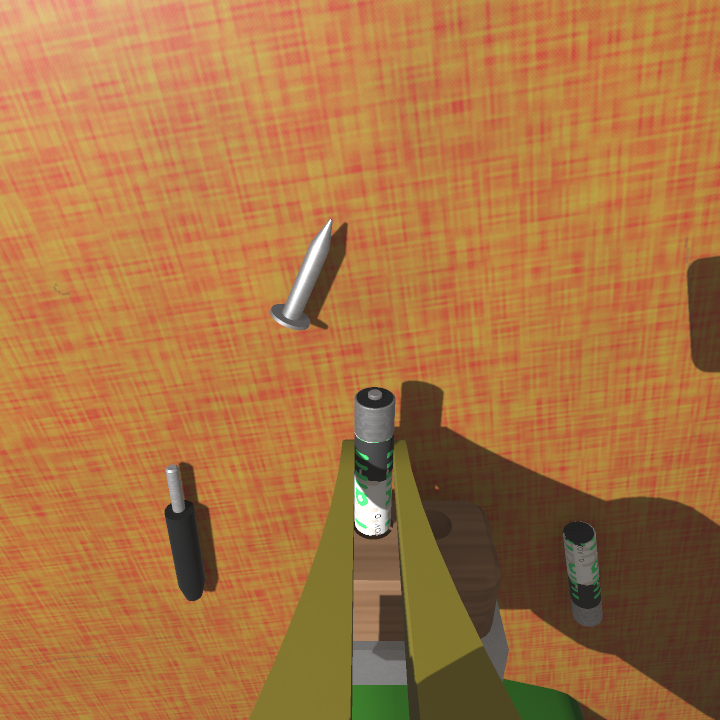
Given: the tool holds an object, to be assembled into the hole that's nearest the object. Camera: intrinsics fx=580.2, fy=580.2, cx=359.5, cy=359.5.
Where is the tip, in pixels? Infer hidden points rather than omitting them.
(372, 523)
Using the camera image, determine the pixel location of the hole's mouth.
(372, 524)
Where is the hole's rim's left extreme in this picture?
(352, 523)
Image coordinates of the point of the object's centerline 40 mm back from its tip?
(374, 409)
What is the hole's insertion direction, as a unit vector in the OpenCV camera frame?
[0.00, 0.87, 0.49]
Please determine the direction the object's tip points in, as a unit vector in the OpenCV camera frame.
[0.00, 0.87, 0.49]
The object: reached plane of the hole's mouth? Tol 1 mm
yes
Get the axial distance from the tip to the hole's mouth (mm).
0.2 mm
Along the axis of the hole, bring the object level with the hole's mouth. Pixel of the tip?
(372, 523)
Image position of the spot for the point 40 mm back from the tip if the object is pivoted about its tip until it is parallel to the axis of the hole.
(374, 409)
